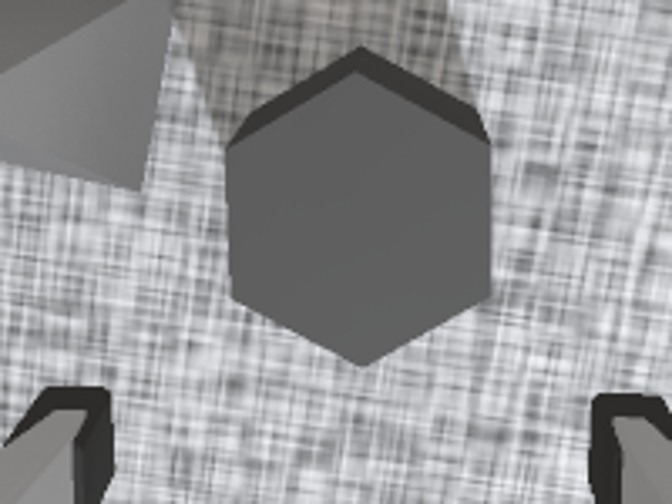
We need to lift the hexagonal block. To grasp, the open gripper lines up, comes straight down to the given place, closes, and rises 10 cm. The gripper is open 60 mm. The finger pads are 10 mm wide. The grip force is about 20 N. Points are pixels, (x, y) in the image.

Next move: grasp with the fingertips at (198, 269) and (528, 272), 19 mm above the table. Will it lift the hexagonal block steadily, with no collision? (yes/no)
yes
